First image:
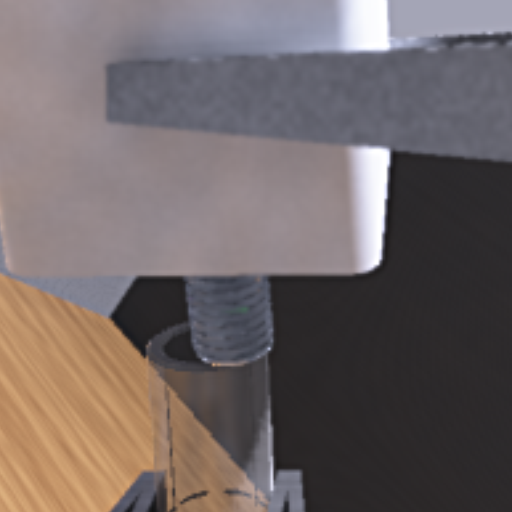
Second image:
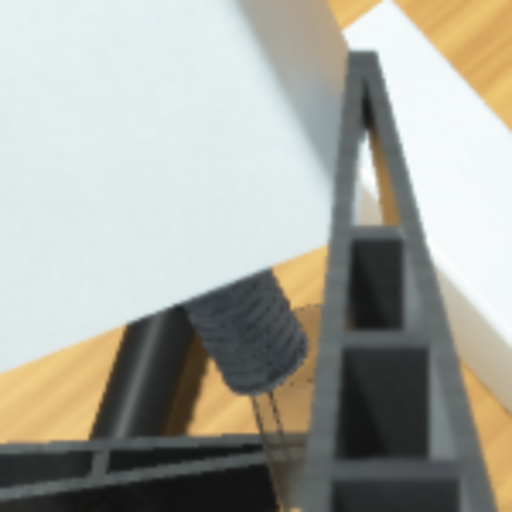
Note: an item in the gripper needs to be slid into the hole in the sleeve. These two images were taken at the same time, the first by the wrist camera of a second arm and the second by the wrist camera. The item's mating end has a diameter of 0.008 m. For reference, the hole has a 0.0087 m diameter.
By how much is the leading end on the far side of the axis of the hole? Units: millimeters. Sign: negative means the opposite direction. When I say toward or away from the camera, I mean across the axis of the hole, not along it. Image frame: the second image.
-3

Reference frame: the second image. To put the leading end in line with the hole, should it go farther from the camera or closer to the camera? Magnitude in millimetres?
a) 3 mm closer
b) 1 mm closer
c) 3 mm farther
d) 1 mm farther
c

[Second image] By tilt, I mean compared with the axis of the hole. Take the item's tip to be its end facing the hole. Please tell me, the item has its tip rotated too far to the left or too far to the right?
Too far to the right.

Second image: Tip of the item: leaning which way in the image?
Right

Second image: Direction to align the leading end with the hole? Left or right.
right

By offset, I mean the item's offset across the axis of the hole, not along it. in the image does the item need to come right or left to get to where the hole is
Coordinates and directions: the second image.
right
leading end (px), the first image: (233, 343)
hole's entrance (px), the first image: (206, 342)
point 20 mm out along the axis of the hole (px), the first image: (195, 151)
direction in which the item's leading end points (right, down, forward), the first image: [0.01, 0.87, 0.49]
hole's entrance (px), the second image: (308, 345)
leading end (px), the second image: (268, 364)
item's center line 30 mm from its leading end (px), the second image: (117, 77)
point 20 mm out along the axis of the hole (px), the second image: (257, 149)
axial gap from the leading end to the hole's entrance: 1 mm
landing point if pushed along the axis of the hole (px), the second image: (271, 376)
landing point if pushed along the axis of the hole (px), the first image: (234, 355)

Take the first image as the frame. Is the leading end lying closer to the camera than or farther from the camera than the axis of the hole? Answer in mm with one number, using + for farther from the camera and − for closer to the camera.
-4

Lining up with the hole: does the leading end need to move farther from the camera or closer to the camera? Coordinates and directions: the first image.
farther
